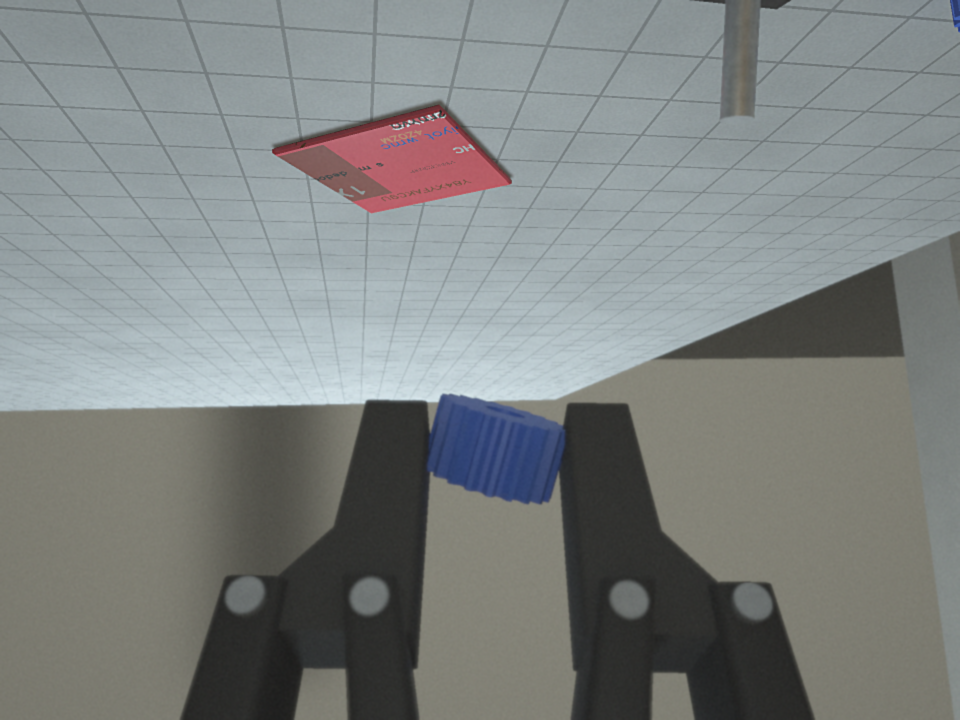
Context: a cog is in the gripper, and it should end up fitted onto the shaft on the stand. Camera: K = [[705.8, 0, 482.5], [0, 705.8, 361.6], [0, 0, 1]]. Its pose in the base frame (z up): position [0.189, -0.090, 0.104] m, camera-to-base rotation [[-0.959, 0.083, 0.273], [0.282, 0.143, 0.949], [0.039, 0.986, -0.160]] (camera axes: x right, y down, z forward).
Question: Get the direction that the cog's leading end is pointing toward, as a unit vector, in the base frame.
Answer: [-0.35, -0.11, -0.93]
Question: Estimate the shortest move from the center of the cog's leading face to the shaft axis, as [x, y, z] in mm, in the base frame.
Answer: [-33.6, 8.4, 2.3]
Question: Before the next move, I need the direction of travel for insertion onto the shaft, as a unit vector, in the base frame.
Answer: [-0.13, -0.24, -0.96]
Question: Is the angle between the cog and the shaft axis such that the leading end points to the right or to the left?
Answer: right
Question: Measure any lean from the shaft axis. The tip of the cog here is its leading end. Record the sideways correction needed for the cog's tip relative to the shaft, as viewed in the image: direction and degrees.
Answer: Left, 13.6°
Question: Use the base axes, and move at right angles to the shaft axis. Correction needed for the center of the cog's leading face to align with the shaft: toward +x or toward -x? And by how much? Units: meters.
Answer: 0.034 m -x
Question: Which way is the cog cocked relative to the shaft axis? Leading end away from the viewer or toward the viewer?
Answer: away
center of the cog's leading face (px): (505, 411)
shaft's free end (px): (736, 119)
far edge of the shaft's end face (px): (734, 123)
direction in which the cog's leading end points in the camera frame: [0.26, -0.96, -0.05]
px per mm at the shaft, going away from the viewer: 1.9
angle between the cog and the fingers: 44.1°
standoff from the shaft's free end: 0.046 m
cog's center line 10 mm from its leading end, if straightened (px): (504, 471)
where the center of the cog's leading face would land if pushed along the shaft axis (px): (510, 118)
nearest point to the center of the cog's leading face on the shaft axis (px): (721, 416)
